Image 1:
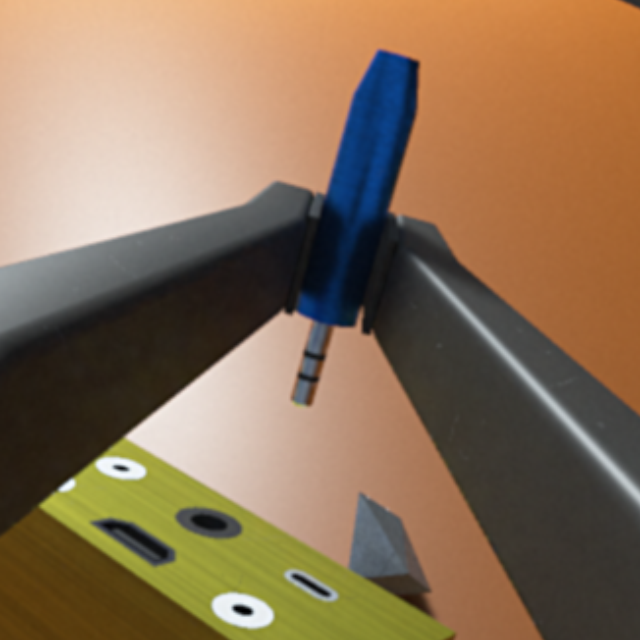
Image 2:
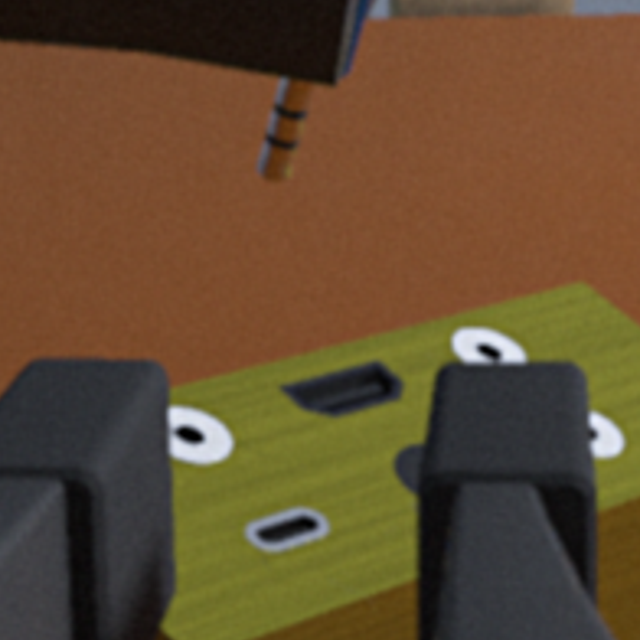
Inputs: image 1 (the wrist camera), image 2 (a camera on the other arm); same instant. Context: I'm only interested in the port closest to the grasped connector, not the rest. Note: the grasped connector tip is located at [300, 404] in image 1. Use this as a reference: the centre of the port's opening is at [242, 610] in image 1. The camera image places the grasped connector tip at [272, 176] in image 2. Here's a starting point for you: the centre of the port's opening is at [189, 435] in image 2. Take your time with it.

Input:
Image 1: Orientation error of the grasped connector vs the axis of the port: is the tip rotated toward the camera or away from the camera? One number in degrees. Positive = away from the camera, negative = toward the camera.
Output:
+2
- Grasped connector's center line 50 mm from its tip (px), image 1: [392, 78]
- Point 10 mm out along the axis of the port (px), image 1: [259, 551]
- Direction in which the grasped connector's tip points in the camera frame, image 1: [-0.28, 0.95, 0.16]
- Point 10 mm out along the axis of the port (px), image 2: [212, 362]
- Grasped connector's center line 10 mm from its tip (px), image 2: [295, 91]
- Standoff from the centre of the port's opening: 34 mm
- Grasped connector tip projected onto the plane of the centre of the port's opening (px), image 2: [189, 435]
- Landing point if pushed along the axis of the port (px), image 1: [243, 610]
